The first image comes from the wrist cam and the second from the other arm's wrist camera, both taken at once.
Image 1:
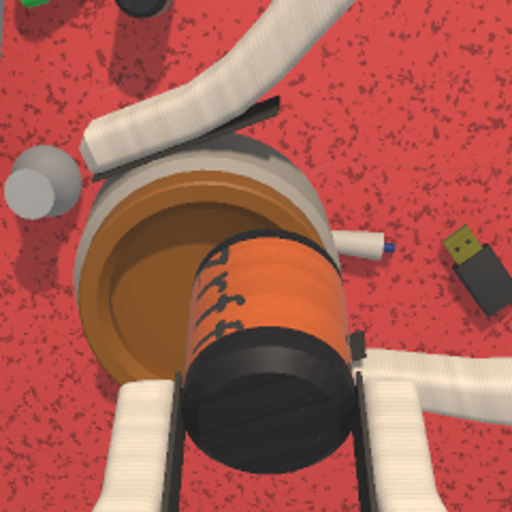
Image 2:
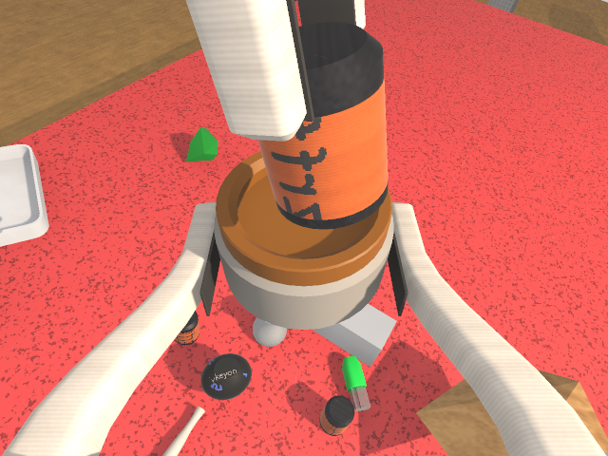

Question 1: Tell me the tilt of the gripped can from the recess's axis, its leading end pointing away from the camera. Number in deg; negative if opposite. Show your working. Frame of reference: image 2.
If it were straight, the gripped can would be seen about 44° from end-on
It's seen about 50° from end-on
Its tail end leans 50 - 44 = 6° away from the camera, so its leading end points towards the camera
=> -6

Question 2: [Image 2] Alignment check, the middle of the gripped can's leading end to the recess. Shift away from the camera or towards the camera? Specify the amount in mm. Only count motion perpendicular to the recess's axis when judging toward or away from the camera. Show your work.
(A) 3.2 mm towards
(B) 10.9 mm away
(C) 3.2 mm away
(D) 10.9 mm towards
Image 2: leading end at [332, 197], recess at [303, 197]
Image 1: leading end at [268, 285], recess at [208, 309]
Let g be the gap along the axis, d the offset away from image 2's camera, and s the offset to the right in image 2
s ≈ 5.7 mm
In image 2 it looks -0.1 mm out along the axis: 0.69 g + 0.72 d - 0.03 s = -0.1
In image 1 it looks 8.1 mm across the axis (right is positive): -0.93 d - 0.36 s = 8.1
Solving: g = 11.5 mm, d = -10.9 mm
=> B

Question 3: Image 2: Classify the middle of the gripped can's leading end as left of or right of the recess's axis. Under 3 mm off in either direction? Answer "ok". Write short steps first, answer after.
Leading end at [332, 197], recess at [303, 197]
Gap along the axis ≈ 11.5 mm
Pushed straight in, it lands at [329, 236]
Its miss has a component of 26.5 px right
Scale that way ≈ 4.64 px/mm
Offset = 26.5 / 4.64 = 5.7 mm
=> Right

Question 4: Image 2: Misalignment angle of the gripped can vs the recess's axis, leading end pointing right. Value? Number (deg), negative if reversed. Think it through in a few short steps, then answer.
Leading end at [332, 197]
20 mm back along its center line: [315, 97]
If it were straight, that would be at [339, 103]
The difference has a component of 23.5 px left
At about 6.71 px/mm, that's 23.5 / 6.71 = 3.5 mm
Its tail end leans asin(3.5 / 20) = 10° that way, so its leading end points right
=> +10

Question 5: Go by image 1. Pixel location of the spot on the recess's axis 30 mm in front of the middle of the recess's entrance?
[206, 412]

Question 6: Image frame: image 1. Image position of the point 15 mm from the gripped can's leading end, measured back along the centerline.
[268, 355]

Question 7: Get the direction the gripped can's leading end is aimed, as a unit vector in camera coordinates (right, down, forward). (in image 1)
[-0.01, -0.69, 0.72]

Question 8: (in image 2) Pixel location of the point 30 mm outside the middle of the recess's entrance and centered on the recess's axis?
[303, 73]

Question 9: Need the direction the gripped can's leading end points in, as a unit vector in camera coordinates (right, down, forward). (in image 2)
[0.17, 0.71, 0.69]

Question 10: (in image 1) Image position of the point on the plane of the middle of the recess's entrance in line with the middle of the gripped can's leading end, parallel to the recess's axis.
[264, 253]

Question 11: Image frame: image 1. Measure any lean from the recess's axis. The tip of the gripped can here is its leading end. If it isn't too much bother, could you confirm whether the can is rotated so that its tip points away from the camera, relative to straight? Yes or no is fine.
No
